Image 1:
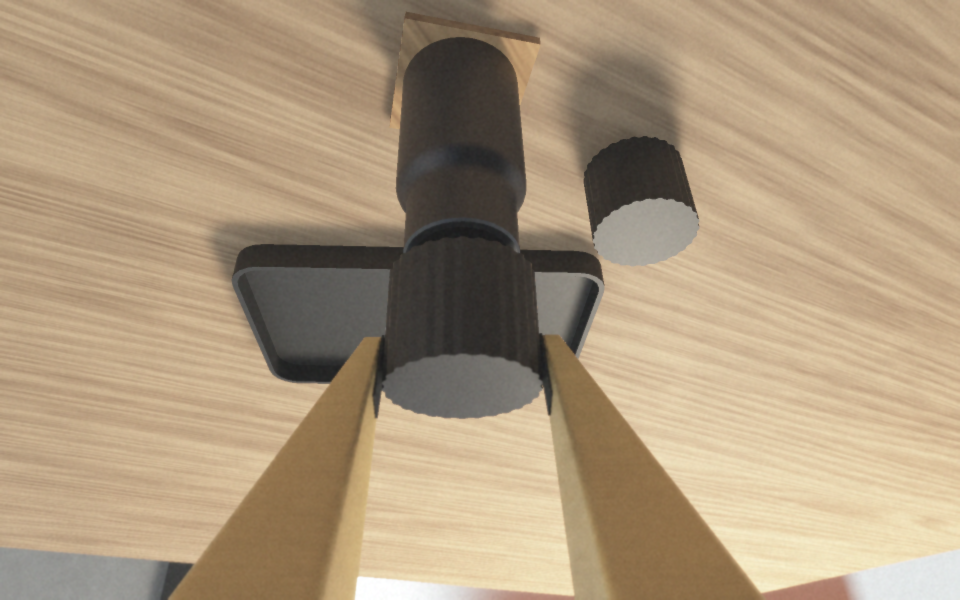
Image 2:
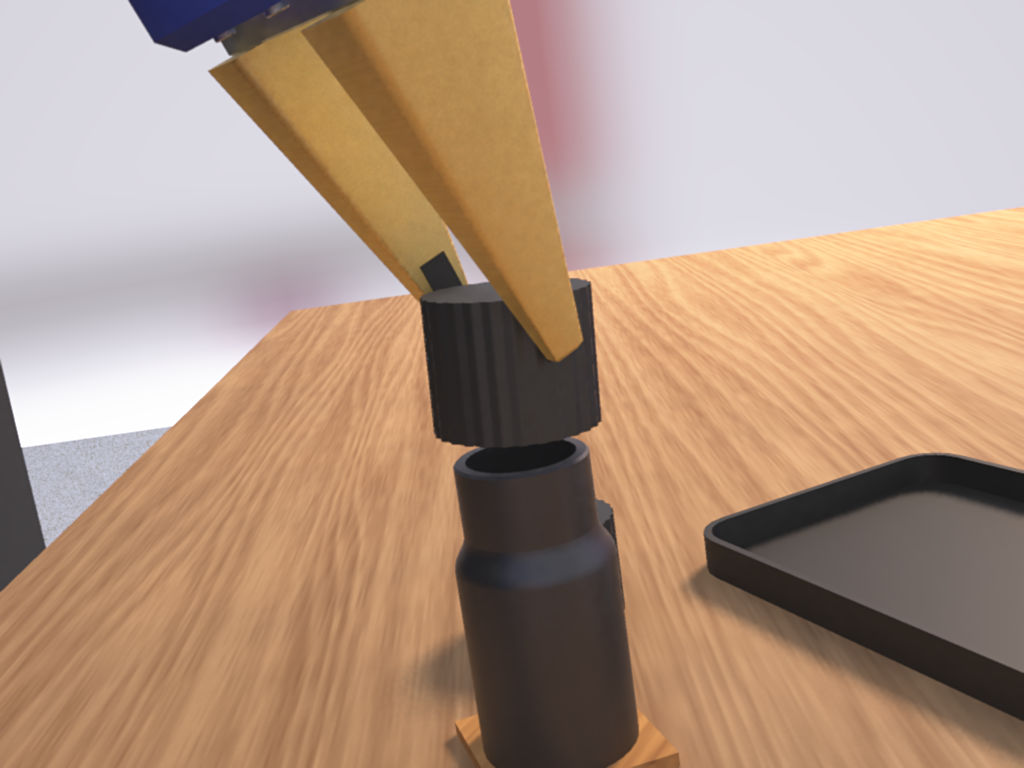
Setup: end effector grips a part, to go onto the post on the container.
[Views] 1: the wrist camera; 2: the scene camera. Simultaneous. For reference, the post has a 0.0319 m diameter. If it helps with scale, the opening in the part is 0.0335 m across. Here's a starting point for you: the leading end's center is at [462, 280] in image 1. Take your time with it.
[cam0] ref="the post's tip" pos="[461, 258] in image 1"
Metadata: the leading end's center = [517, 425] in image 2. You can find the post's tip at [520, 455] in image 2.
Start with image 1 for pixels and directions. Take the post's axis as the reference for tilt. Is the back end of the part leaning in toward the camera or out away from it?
away

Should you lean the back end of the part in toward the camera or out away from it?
toward
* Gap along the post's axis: 7.1 mm
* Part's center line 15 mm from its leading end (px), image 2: [512, 361]
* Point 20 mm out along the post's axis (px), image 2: [508, 371]
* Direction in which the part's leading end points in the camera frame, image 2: [0.09, 0.98, 0.20]
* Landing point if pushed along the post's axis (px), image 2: [522, 454]
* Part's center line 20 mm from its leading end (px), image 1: [462, 347]
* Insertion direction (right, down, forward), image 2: [0.14, 0.97, 0.22]
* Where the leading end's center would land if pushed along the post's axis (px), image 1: [462, 259]

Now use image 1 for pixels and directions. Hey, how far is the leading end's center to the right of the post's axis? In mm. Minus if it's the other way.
0.1
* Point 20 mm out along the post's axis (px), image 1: [462, 320]

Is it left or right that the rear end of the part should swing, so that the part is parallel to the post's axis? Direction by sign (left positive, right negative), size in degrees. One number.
0

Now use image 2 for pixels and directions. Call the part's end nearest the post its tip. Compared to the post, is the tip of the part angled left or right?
Left.

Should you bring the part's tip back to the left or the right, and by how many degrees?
The right, 3°
